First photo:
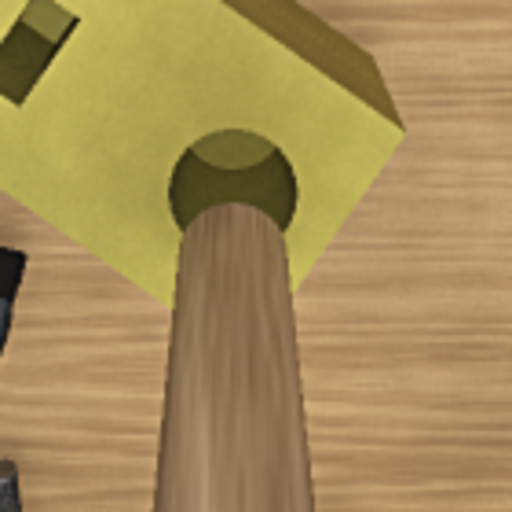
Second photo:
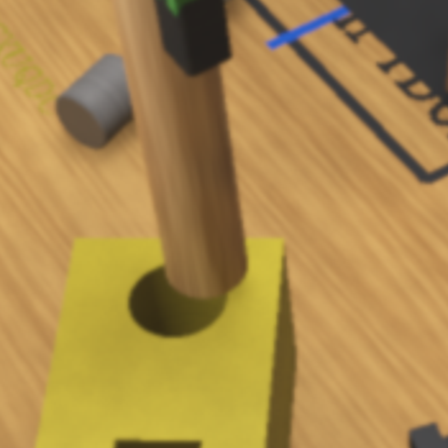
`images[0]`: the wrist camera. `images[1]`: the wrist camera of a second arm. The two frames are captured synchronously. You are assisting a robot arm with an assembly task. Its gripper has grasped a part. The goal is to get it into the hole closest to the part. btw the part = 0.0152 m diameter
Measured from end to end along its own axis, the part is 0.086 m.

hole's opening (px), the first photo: (233, 193)
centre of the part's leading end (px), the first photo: (232, 257)
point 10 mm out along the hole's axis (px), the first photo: (233, 226)
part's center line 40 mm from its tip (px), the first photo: (233, 456)
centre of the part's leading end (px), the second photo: (207, 266)
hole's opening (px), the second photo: (177, 299)
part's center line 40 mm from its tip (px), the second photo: (179, 103)
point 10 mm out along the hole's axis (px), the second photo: (170, 262)
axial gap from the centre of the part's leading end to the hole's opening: 4.6 mm
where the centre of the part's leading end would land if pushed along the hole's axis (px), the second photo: (210, 283)
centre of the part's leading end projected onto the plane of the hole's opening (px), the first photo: (232, 241)

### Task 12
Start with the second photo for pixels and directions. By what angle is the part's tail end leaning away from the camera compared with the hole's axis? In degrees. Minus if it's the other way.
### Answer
0.0

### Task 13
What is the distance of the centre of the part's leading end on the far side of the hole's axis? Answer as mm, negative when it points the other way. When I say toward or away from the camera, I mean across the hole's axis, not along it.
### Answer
2.5

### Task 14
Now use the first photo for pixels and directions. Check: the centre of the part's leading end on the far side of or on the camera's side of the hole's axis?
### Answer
far side

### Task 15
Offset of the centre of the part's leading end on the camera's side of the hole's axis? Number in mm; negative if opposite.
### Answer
-6.9

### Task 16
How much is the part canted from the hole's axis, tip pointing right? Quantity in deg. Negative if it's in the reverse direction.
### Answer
0.0
